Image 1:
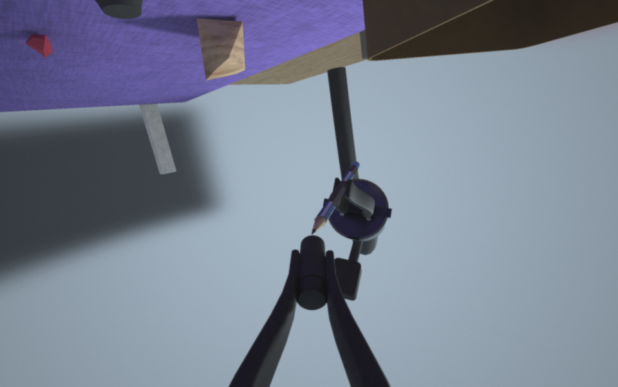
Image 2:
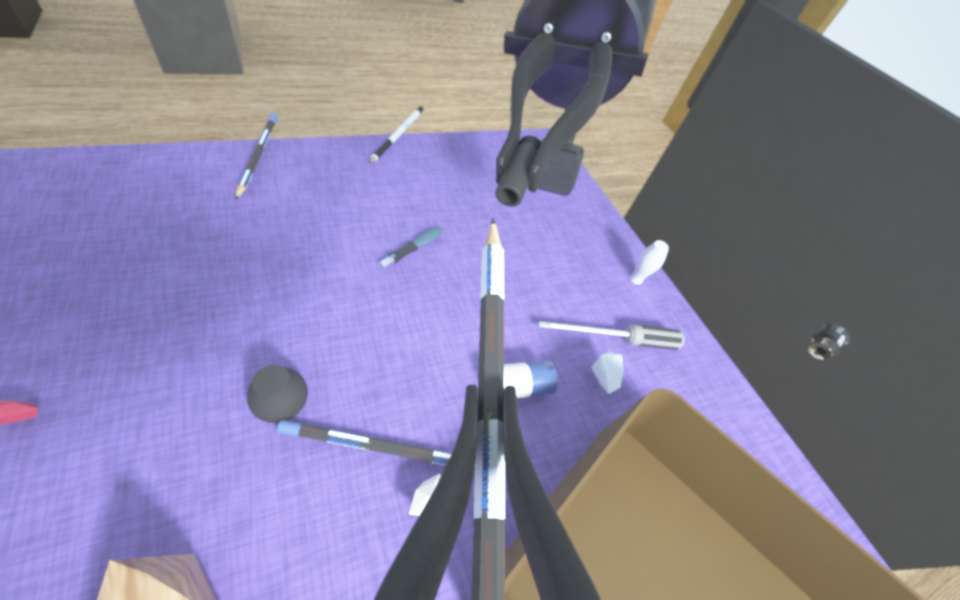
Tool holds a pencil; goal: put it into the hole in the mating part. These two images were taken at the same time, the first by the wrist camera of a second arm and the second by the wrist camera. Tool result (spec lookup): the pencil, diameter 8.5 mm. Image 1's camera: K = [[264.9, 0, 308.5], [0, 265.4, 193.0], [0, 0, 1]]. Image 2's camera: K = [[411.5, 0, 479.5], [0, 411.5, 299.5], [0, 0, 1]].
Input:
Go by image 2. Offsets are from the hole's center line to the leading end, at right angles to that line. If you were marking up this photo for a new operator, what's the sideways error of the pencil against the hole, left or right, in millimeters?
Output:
Left, 2 mm

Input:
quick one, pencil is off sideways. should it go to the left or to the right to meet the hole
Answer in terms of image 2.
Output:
to the right

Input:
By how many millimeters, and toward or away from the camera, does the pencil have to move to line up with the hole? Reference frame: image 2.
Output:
5 mm away from the camera.

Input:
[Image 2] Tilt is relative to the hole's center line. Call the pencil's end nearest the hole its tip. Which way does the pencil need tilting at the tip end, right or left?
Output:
Right
